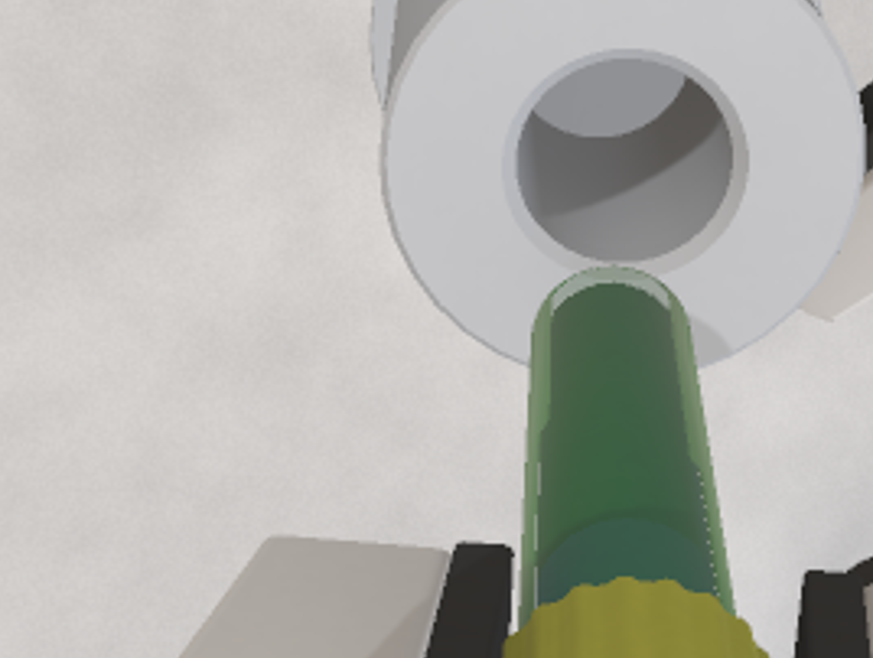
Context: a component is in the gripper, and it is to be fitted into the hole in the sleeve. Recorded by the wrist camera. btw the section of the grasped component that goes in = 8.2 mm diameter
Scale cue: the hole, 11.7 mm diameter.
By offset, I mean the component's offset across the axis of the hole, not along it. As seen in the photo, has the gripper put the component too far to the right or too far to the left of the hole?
It has put it too far to the left.
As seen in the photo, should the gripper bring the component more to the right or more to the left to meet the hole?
It should bring it more to the right.
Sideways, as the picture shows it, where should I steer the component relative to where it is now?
Further right
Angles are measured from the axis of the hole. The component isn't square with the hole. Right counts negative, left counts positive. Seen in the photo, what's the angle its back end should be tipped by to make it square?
-2°
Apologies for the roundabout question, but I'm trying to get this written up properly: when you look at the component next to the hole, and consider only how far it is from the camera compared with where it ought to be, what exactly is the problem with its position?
It's too far from the camera
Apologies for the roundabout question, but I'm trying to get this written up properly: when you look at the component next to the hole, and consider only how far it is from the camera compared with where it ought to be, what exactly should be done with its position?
Move it closer to the camera
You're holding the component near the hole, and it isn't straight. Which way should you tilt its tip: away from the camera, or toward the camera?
toward
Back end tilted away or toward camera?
toward
